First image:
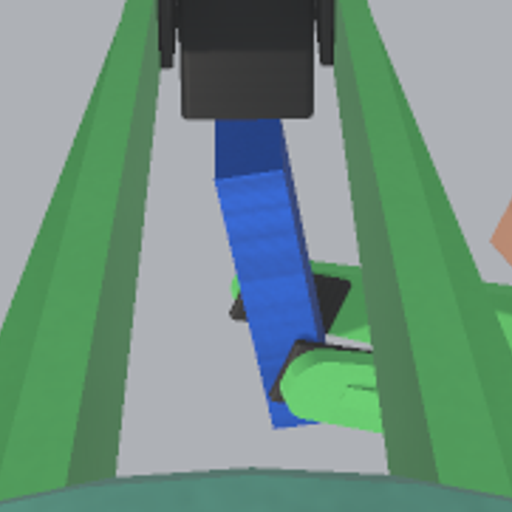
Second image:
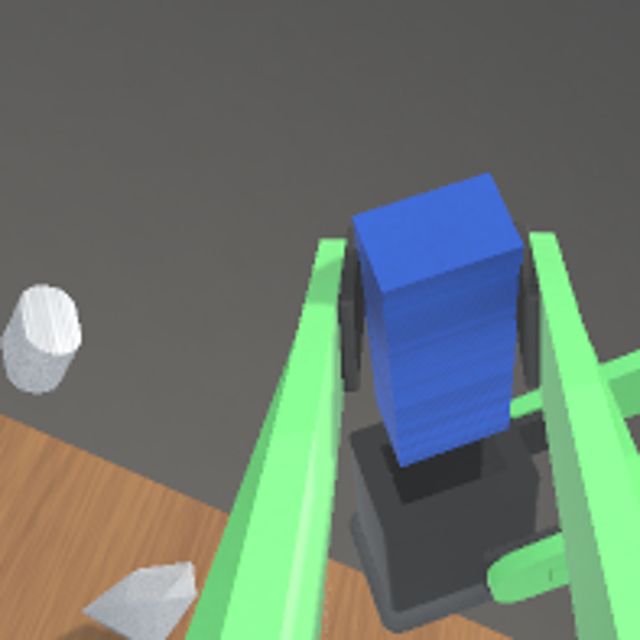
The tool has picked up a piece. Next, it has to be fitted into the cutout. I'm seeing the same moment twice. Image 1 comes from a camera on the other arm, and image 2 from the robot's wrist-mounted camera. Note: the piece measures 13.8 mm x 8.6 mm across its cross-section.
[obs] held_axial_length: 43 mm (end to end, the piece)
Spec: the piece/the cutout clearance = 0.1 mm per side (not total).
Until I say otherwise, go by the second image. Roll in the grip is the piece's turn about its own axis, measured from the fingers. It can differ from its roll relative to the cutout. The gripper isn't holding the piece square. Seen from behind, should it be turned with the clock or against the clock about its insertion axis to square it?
It should be turned with the clock.
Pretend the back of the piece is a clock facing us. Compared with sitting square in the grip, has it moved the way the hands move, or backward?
It has moved backward, 19°.
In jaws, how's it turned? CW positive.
-19°
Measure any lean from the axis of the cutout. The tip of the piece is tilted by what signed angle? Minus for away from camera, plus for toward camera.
-10°
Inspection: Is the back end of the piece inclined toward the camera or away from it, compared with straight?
The back end is inclined 10° toward the camera.
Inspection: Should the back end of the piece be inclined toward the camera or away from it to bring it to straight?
The back end should be inclined 10° away from the camera.
